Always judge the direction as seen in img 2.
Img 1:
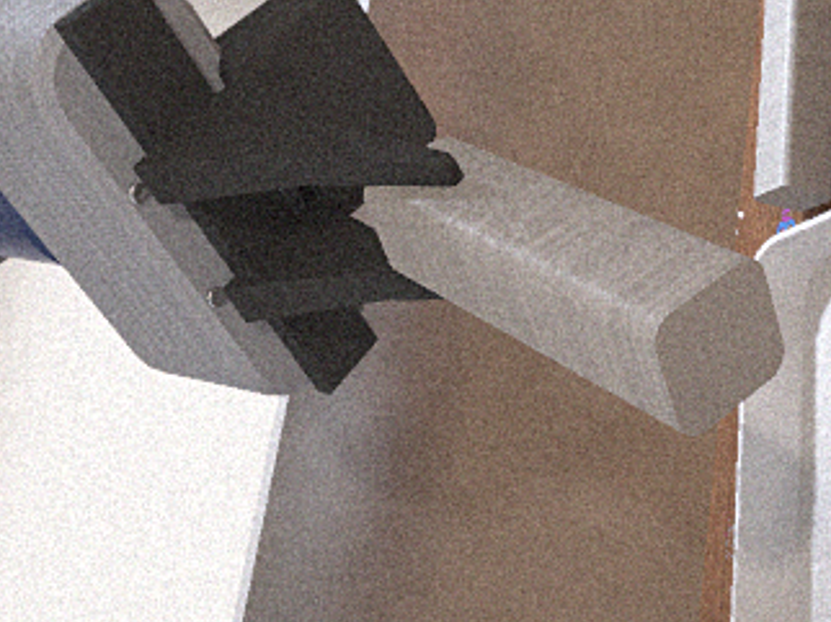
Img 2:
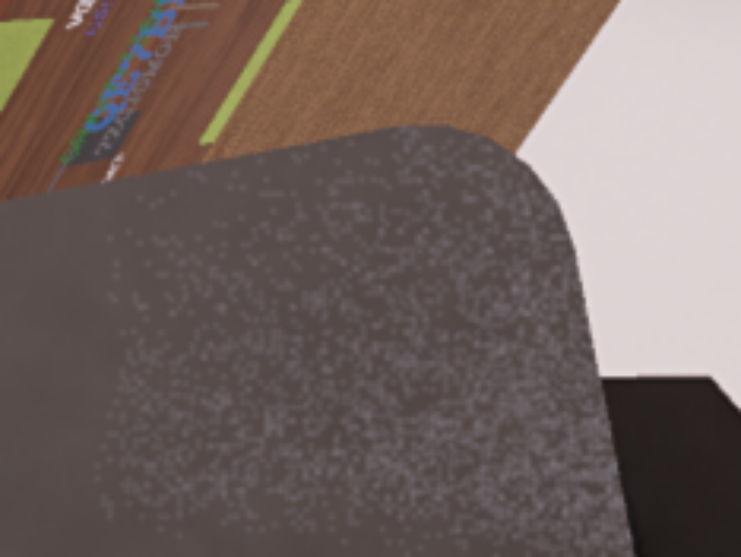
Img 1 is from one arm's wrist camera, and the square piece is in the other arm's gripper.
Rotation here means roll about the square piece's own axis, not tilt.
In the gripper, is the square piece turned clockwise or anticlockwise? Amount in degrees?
9° anticlockwise
